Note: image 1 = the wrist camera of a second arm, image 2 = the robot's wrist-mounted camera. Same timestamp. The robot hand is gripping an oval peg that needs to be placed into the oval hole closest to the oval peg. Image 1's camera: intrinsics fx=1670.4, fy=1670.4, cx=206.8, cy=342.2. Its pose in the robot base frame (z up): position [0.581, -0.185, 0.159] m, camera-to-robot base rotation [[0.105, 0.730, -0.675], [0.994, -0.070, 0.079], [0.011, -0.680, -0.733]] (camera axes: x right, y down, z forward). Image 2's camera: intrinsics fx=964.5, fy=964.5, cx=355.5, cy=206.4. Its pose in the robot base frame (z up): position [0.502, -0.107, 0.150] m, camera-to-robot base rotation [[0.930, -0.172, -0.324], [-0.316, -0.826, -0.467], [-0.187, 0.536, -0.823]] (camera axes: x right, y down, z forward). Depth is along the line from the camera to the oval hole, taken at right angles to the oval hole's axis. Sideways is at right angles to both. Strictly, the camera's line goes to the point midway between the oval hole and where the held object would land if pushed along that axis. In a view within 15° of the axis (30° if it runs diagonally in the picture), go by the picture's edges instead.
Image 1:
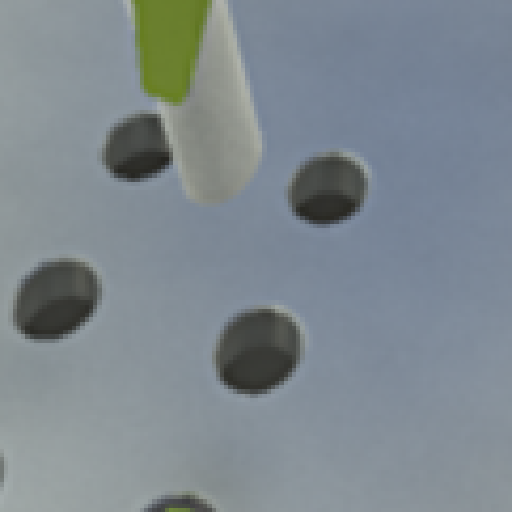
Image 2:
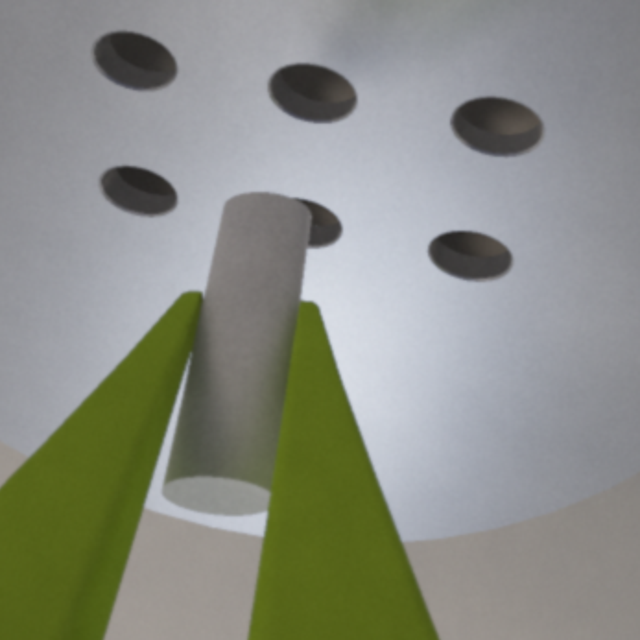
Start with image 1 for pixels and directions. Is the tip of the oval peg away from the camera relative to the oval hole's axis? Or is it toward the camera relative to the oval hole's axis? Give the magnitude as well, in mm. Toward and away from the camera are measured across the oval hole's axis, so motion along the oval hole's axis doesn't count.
Away, 1 mm
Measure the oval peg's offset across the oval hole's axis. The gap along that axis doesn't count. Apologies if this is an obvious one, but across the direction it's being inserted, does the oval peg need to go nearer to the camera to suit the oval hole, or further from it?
nearer
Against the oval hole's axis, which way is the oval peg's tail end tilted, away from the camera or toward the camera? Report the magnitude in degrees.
Toward, 6°
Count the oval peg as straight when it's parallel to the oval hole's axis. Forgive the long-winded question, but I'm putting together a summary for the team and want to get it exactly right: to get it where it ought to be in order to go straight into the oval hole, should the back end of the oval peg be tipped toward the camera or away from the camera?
Away
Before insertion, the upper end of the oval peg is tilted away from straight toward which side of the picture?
Left
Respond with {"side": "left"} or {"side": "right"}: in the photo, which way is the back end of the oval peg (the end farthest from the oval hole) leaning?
{"side": "left"}
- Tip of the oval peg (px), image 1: (222,162)
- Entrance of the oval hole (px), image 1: (259,348)
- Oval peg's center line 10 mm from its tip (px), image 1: (203,96)
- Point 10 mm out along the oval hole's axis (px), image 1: (262,289)
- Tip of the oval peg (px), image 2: (267,212)
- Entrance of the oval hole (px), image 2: (312,93)
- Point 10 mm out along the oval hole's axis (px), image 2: (297,122)
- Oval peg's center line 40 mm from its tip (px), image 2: (225,460)
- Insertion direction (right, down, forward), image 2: [0.19, -0.54, 0.82]
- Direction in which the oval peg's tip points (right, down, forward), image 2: [0.05, -0.69, 0.72]
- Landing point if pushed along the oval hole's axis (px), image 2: (311,121)
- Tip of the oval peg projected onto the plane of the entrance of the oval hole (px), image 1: (218,340)
